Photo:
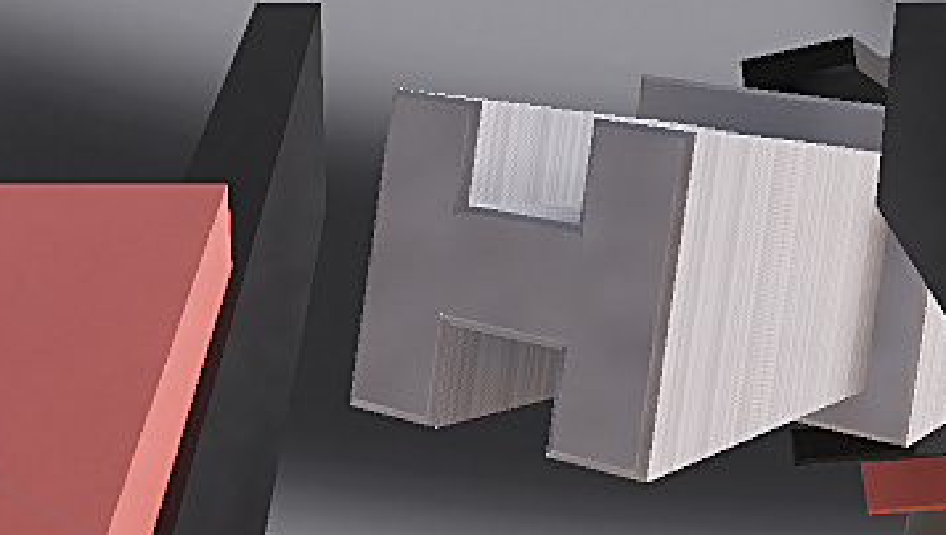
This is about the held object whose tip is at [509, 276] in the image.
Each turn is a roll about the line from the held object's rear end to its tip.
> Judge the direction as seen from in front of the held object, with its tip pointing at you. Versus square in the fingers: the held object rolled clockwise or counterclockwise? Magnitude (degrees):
Clockwise, 19 deg
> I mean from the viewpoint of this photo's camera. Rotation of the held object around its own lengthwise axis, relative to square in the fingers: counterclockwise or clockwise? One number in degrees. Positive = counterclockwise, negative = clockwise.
-19
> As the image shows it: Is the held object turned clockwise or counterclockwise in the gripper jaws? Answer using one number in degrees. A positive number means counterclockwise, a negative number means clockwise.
-19
